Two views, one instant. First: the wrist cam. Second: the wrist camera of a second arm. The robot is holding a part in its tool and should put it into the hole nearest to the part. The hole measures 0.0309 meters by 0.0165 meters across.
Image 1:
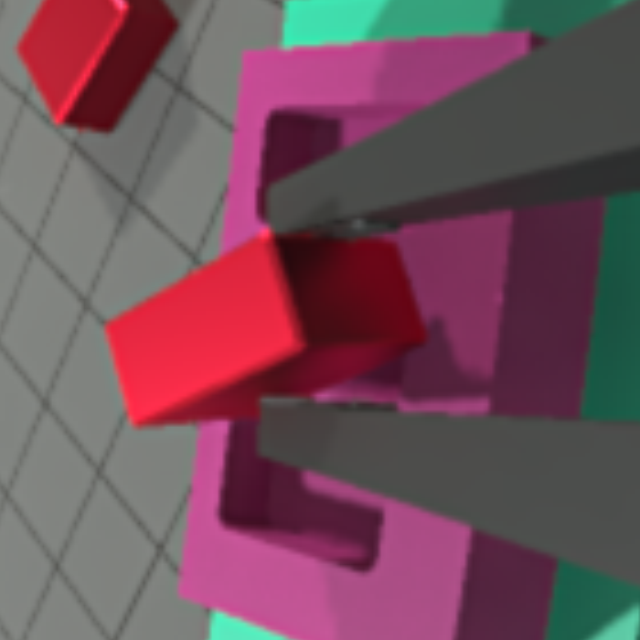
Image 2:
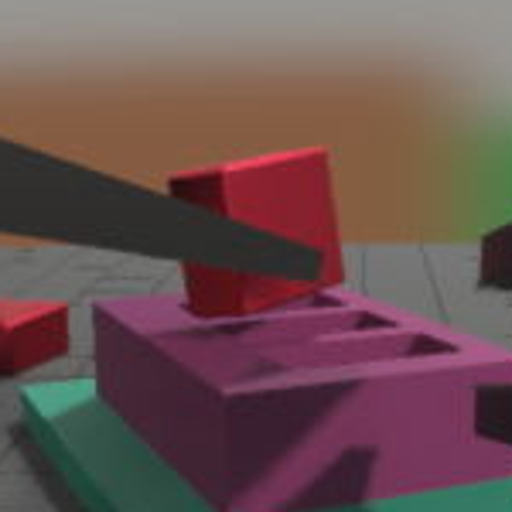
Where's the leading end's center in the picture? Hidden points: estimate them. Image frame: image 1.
[330, 331]

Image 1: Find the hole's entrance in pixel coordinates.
[319, 328]

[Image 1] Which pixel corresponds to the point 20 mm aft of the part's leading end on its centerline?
[222, 333]

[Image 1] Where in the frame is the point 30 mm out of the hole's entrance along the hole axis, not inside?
[138, 308]

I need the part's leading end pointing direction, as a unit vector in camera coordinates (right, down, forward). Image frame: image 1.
[0.73, -0.04, 0.68]

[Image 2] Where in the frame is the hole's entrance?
[307, 325]

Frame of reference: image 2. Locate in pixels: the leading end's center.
[270, 299]

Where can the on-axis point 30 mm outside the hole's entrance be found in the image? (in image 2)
[306, 156]

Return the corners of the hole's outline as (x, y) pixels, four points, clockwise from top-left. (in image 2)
[209, 324], [364, 309], [406, 326], [242, 342]

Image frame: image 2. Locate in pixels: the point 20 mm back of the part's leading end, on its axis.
[252, 186]

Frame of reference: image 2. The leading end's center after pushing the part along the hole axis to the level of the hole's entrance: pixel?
[270, 328]

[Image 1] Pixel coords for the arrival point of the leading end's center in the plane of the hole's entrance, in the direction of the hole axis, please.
[358, 334]

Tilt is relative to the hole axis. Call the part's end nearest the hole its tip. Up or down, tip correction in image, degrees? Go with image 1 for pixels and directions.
Down 4.7°

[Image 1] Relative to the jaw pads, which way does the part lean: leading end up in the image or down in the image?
up

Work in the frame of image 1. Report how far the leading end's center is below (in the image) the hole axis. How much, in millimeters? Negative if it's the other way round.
+0.2

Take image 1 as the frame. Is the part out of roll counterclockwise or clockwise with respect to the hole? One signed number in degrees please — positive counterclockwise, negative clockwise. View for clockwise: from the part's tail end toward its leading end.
+27.1

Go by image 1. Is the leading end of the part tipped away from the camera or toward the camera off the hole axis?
away

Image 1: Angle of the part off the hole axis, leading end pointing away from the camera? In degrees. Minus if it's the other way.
+7.0

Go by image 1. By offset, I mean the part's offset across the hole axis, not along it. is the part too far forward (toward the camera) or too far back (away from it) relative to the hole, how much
too far forward, 7.0 mm

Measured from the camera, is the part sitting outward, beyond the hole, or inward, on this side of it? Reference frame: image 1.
Inward

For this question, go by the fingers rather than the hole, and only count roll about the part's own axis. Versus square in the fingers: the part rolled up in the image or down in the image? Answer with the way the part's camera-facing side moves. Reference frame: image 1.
up

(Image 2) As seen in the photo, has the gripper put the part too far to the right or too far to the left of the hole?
It has put it too far to the left.
